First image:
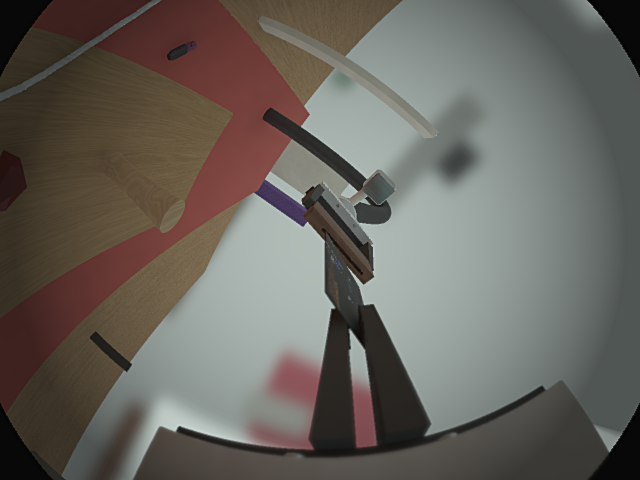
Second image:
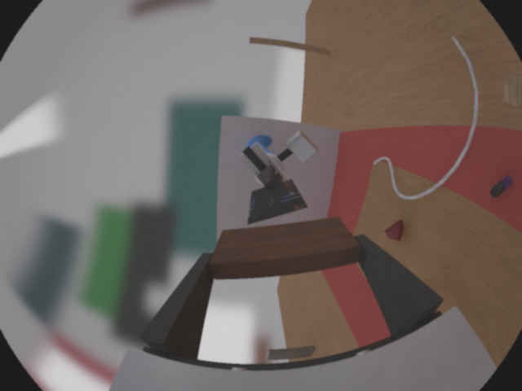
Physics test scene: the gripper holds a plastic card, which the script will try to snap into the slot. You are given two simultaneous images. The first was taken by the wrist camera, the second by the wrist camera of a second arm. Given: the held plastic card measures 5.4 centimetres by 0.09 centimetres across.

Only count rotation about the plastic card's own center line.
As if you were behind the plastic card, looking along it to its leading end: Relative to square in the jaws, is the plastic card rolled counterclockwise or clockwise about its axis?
counterclockwise
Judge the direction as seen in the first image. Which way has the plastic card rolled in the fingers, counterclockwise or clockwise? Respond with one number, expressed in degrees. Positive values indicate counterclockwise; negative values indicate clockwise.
23
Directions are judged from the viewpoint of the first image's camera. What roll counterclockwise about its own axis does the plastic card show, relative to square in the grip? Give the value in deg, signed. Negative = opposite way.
23
